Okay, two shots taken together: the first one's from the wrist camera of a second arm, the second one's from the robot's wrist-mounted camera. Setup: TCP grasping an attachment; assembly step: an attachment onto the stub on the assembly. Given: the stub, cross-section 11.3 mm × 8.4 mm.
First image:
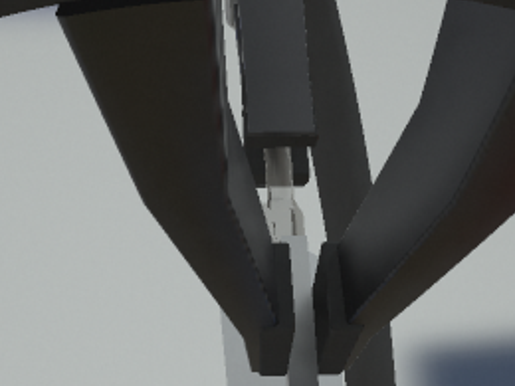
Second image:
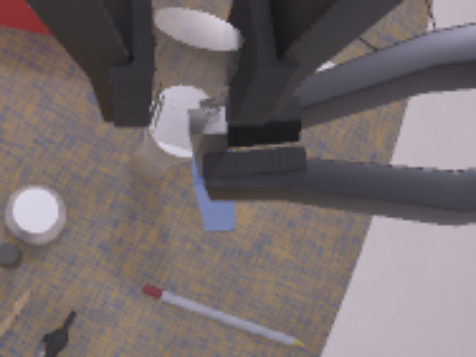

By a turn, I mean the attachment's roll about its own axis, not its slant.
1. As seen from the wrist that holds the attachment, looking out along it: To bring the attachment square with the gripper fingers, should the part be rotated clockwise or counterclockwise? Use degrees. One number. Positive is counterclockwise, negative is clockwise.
20
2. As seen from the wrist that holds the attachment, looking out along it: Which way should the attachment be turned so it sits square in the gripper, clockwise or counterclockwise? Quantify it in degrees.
Counterclockwise, 20 degrees
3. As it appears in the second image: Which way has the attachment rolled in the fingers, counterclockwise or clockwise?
Clockwise
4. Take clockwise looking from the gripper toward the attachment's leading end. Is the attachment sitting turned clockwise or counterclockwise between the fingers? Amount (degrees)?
Clockwise, 20 degrees
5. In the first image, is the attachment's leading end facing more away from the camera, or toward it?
Toward
